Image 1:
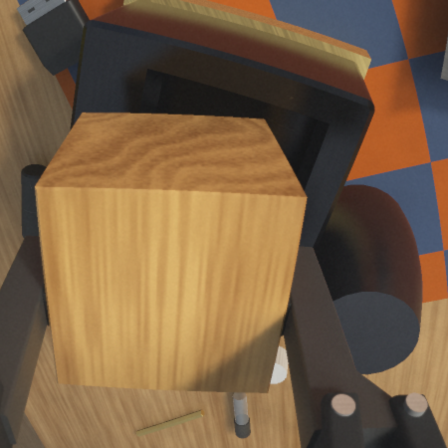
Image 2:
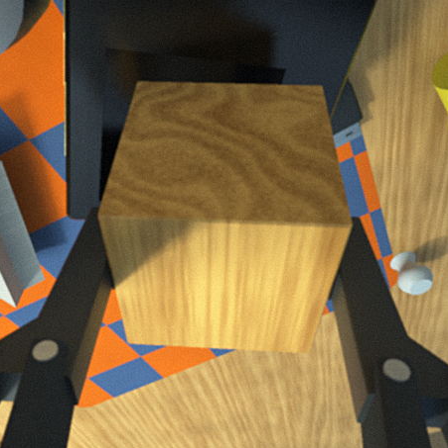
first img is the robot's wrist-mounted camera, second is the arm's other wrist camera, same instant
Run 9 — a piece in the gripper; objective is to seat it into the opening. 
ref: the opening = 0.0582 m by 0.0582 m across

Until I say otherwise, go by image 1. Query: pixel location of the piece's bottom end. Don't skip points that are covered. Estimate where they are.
(170, 196)
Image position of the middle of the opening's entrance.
(215, 175)
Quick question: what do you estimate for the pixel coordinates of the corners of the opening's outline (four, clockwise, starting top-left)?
(147, 68), (329, 123), (271, 269), (118, 220)
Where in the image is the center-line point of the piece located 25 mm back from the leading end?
(169, 235)
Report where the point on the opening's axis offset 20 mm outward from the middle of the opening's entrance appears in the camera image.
(204, 203)
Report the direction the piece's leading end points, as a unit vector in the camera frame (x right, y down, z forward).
[0.07, -0.53, 0.85]
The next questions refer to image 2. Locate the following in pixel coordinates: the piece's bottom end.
(225, 156)
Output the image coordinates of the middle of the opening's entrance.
(185, 139)
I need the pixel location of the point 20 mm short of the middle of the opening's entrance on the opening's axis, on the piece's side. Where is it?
(193, 171)
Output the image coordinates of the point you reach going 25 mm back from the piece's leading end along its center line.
(223, 208)
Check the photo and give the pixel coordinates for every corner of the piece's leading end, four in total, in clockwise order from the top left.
(138, 80), (321, 84), (295, 216), (152, 210)
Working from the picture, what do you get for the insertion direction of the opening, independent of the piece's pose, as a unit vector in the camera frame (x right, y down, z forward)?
[-0.15, -0.67, 0.73]
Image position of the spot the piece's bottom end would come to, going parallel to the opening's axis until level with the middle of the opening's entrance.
(217, 132)
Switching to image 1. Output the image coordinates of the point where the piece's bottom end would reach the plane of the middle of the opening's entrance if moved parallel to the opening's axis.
(181, 175)
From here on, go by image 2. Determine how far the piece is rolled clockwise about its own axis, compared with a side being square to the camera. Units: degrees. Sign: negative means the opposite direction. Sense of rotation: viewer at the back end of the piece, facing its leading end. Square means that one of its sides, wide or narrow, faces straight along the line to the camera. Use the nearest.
0
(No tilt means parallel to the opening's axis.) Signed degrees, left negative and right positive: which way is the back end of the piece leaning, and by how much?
-13°
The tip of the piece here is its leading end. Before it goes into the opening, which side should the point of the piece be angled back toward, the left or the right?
It should be angled back toward the left.
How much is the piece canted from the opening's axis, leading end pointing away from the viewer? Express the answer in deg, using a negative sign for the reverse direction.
-2
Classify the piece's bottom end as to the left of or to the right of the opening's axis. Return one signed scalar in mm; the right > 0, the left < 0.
12
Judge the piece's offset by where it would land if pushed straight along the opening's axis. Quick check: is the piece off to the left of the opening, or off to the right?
It's off to the right.
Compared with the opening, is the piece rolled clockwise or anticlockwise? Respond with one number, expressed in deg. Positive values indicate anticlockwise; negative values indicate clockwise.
11
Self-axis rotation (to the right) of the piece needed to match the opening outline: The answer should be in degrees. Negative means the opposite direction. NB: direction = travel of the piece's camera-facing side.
11
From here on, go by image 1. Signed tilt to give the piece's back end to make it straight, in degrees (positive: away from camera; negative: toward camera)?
+9°
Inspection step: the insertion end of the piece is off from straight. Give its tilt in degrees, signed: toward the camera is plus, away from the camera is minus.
-9°
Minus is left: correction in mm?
10 mm
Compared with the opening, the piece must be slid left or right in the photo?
Right
